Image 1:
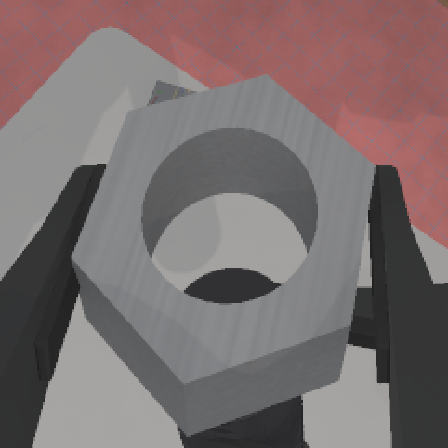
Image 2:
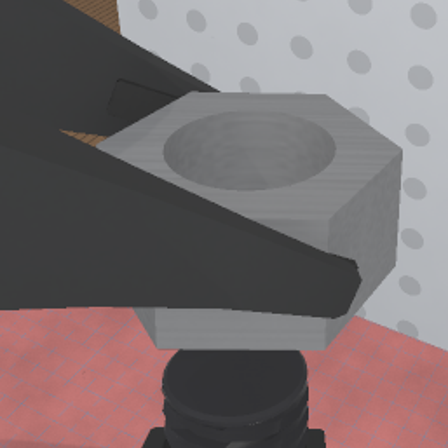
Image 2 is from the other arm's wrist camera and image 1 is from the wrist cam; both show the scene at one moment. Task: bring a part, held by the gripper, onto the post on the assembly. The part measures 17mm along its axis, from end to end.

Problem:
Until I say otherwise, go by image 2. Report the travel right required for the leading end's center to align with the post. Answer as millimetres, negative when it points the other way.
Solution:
-2
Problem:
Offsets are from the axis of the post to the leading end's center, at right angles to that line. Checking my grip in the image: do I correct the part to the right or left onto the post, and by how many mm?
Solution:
Left, 2 mm
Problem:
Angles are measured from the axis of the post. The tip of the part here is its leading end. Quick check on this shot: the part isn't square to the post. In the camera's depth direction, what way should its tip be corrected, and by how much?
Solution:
Toward the camera, 4°
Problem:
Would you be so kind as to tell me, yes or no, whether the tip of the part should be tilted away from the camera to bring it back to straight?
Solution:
No
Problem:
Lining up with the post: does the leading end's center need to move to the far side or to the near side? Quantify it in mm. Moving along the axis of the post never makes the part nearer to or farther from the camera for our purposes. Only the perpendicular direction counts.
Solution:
1 mm to the far side
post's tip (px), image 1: (229, 338)
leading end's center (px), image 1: (229, 272)
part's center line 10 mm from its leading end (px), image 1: (230, 236)
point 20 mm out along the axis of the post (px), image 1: (219, 276)
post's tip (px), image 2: (235, 369)
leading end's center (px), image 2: (251, 266)
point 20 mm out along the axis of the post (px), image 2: (232, 234)
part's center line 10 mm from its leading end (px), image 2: (250, 197)
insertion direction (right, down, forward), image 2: [-0.01, 0.96, 0.29]
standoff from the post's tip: 16 mm
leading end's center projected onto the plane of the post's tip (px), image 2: (253, 370)
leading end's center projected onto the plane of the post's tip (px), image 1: (236, 320)
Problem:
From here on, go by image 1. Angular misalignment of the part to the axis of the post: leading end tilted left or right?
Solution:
left
